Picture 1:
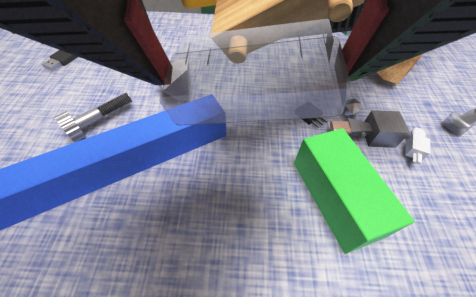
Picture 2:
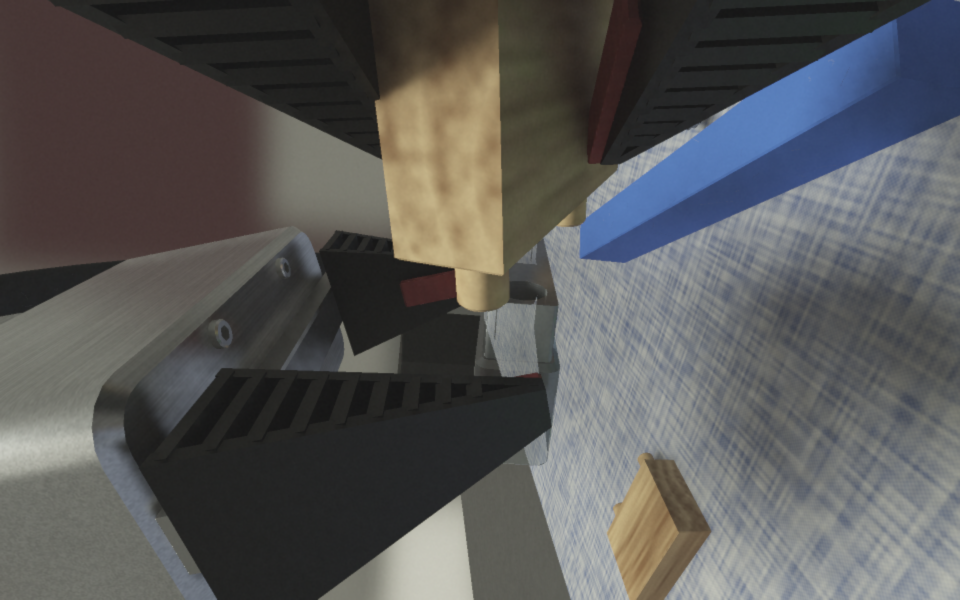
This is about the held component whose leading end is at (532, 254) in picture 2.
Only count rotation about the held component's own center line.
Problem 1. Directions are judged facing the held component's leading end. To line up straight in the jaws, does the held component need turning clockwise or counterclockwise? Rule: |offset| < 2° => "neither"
clockwise

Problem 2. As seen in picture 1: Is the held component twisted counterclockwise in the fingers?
yes
